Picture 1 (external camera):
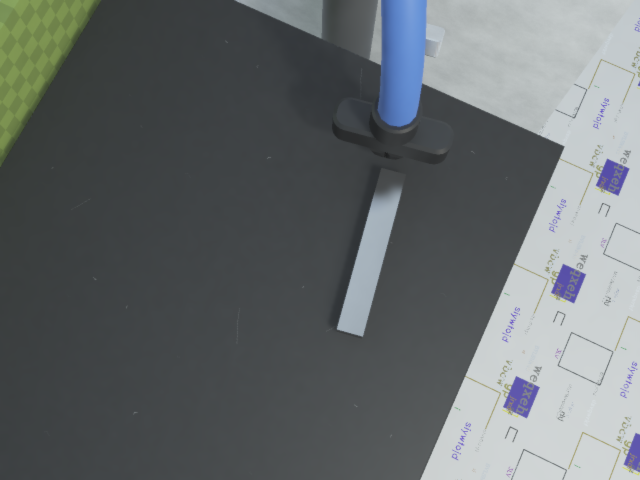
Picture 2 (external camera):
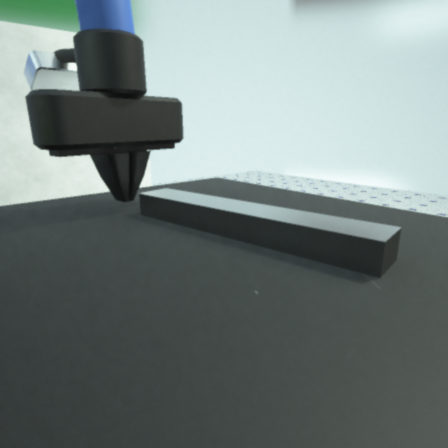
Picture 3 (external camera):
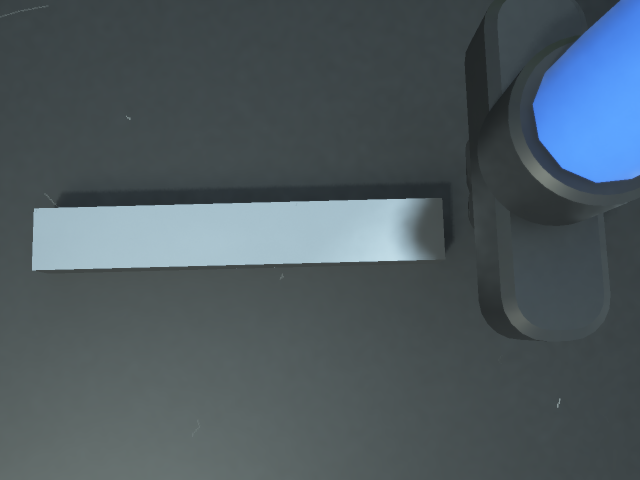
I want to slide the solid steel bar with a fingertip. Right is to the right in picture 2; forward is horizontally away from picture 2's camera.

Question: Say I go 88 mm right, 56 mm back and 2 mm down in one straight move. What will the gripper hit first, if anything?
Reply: The solid steel bar
